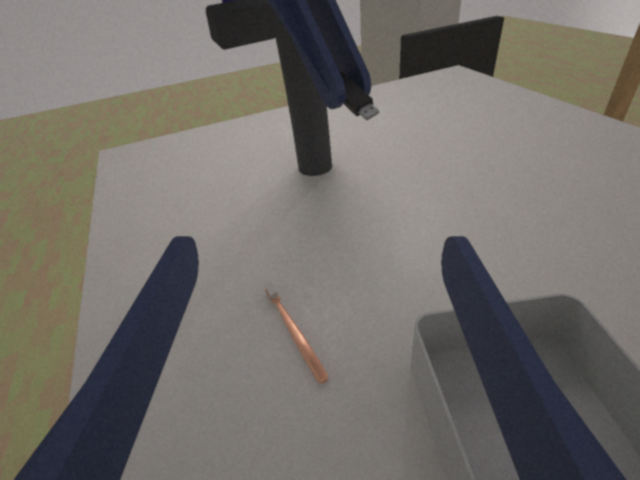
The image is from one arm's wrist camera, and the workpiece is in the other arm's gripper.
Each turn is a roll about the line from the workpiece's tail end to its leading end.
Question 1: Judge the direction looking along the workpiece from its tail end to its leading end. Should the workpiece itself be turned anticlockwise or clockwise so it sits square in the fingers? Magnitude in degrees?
16° anticlockwise
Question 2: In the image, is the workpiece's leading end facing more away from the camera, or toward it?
Toward
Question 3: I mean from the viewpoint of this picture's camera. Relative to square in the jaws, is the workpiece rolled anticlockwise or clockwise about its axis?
Anticlockwise
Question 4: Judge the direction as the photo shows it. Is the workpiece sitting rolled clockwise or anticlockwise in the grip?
Anticlockwise
